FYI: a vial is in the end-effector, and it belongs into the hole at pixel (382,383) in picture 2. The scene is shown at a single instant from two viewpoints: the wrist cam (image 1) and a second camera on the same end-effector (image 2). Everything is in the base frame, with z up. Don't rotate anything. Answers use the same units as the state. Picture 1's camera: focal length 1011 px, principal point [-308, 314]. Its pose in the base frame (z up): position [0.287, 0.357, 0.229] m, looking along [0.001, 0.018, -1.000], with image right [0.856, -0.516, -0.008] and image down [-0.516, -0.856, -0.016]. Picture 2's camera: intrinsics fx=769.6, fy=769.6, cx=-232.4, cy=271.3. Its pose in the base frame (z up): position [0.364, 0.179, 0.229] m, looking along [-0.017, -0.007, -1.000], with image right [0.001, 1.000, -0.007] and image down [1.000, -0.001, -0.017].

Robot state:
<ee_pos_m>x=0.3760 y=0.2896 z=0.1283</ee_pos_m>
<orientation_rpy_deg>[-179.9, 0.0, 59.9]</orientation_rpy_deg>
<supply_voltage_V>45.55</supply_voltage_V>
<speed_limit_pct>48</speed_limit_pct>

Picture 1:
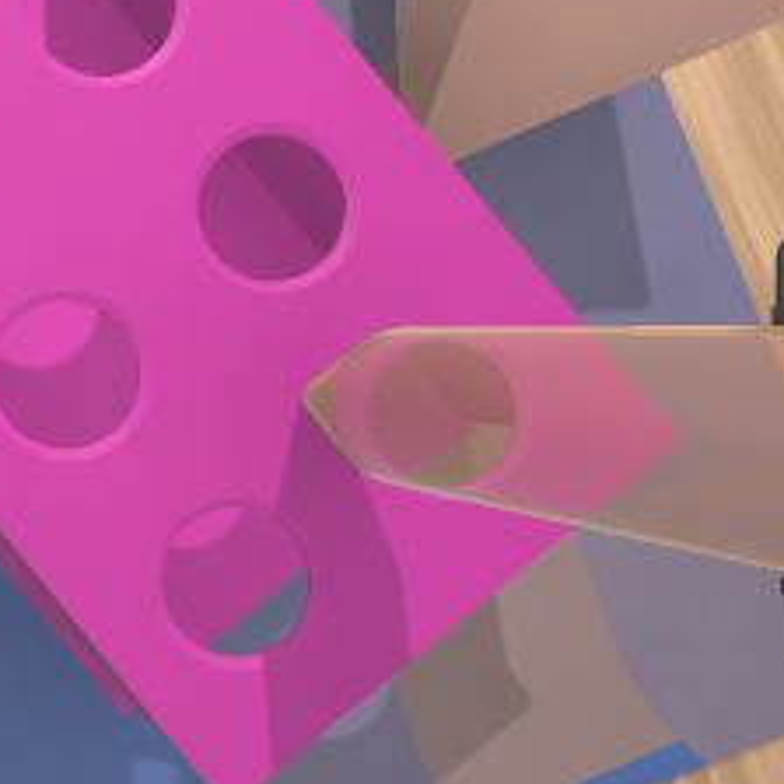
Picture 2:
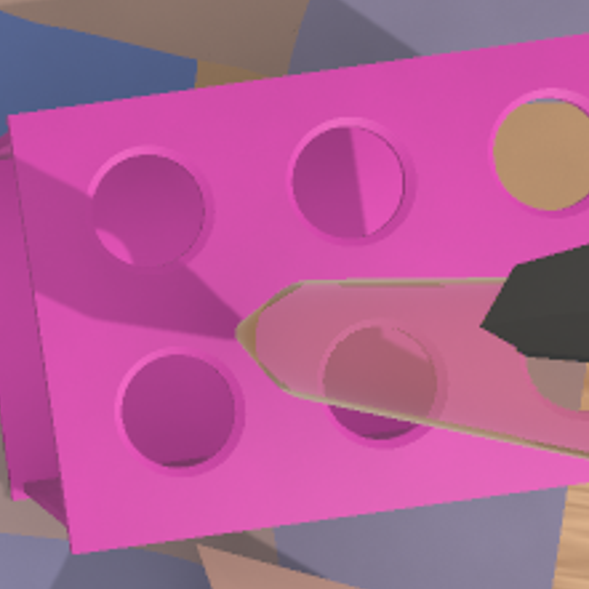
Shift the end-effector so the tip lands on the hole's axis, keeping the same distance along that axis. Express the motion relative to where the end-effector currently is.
x=0.0120 y=0.0326 z=0.0000
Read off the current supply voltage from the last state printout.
45.55 V
